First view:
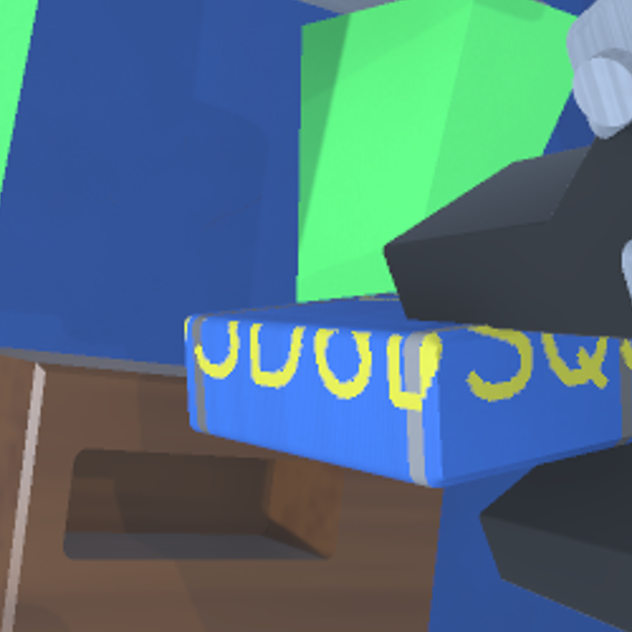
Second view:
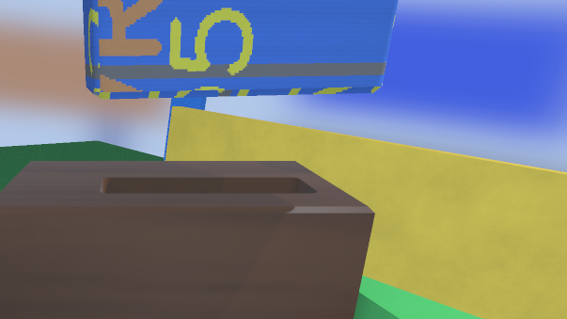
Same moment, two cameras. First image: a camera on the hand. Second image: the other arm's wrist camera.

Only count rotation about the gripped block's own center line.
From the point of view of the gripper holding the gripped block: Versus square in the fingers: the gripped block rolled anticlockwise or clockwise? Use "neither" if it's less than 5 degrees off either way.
Clockwise
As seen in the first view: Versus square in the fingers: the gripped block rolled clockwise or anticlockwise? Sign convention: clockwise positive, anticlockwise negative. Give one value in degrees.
22
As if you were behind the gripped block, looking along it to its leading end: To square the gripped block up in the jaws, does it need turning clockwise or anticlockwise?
Anticlockwise
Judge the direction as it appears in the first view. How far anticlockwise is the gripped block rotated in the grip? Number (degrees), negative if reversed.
-22
